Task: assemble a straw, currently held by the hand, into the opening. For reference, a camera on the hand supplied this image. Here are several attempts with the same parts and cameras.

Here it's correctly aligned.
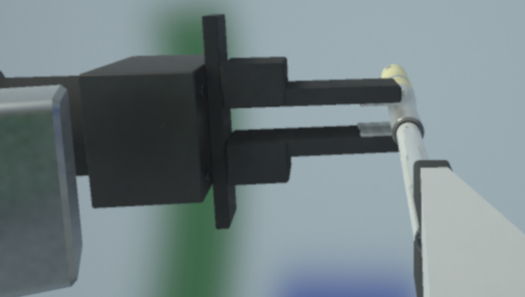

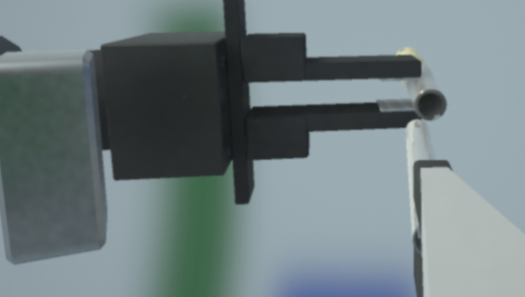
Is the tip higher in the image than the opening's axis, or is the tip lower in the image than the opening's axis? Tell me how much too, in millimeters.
10 mm lower
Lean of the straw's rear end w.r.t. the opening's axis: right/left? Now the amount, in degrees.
2° left
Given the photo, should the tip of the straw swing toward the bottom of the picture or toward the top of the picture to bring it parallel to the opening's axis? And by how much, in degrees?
1° down

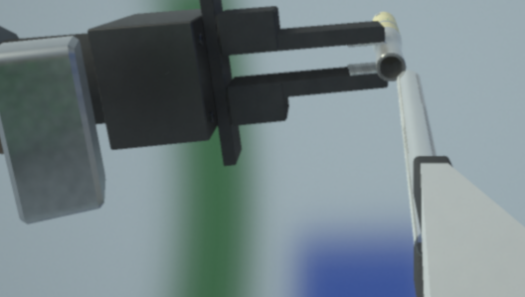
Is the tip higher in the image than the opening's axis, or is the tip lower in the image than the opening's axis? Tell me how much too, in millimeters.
1 mm higher
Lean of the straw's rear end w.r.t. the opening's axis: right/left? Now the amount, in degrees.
0°
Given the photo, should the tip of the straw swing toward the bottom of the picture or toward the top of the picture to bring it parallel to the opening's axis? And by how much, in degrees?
10° down

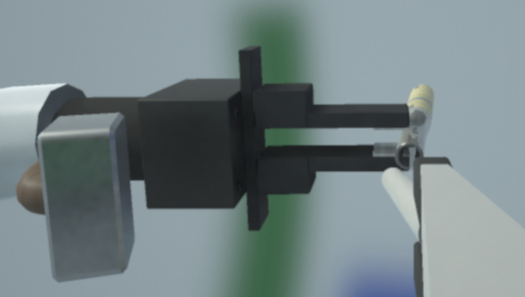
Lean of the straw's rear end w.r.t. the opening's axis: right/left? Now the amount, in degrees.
9° right
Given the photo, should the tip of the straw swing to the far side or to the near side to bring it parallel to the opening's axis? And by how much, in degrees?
15° to the near side

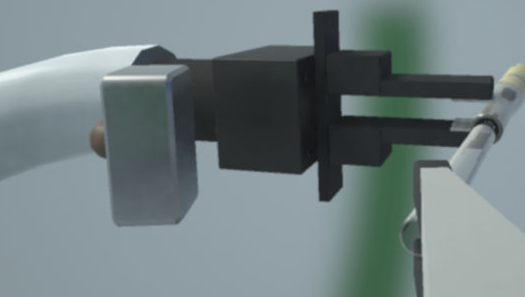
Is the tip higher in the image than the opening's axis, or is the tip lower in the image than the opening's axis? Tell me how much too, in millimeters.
0 mm
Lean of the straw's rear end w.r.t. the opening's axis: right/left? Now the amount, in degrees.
0°
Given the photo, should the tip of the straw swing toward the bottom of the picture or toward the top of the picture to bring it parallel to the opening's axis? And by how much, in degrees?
0°

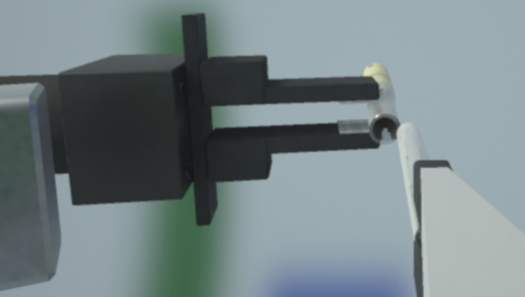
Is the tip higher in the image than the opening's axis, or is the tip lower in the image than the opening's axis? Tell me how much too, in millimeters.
0 mm
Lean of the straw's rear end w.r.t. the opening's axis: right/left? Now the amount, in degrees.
1° left
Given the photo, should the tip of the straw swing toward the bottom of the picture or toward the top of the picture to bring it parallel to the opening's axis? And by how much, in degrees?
0°

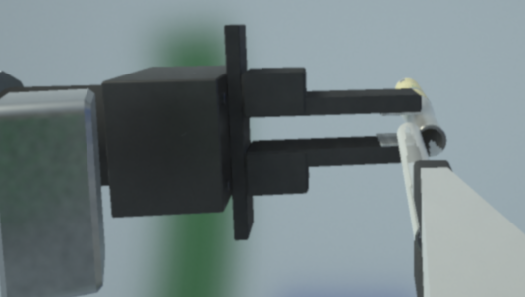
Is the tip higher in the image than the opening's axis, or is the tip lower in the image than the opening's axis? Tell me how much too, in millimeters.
3 mm higher
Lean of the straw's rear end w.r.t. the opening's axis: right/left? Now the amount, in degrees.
0°
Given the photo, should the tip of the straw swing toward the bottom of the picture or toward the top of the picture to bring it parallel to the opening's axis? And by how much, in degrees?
2° down

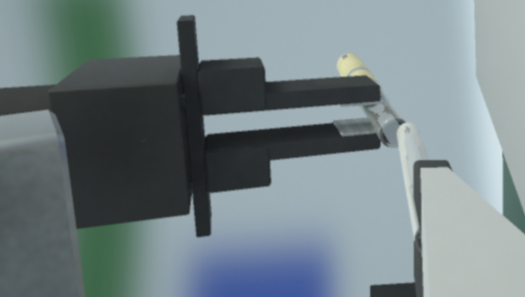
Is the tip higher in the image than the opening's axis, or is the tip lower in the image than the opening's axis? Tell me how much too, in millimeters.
2 mm higher
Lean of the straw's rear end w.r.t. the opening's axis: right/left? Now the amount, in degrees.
10° left
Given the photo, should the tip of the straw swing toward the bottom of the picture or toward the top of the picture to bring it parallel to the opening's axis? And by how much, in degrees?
4° up
